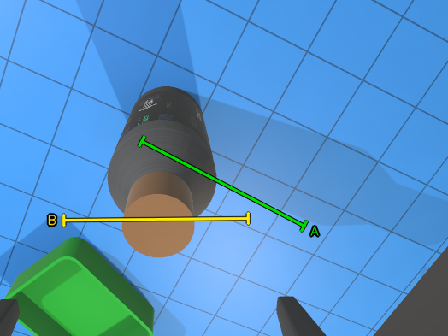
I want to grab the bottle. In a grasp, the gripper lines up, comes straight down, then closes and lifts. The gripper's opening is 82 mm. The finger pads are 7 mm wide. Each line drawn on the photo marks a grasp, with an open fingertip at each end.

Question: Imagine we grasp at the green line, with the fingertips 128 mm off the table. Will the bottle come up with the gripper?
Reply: No.
